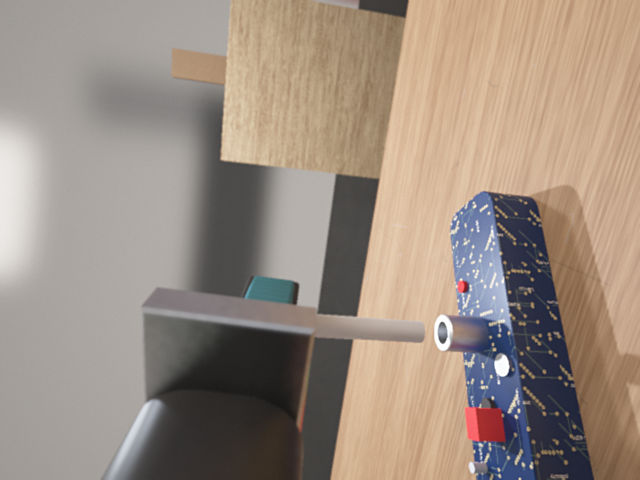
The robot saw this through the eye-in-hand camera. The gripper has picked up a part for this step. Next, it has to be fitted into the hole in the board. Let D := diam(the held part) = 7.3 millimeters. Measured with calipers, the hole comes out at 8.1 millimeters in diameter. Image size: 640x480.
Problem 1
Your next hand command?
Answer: It's lined up and straight, so slide it straight in.
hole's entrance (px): [442, 332]
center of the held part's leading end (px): [420, 332]
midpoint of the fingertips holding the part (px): [271, 310]
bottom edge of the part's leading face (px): [420, 343]
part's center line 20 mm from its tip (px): [364, 328]
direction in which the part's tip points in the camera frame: [0.98, 0.10, 0.15]
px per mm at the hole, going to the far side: 1.4
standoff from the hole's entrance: 8.0 mm
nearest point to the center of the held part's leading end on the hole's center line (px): [420, 331]
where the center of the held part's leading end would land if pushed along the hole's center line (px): [442, 333]
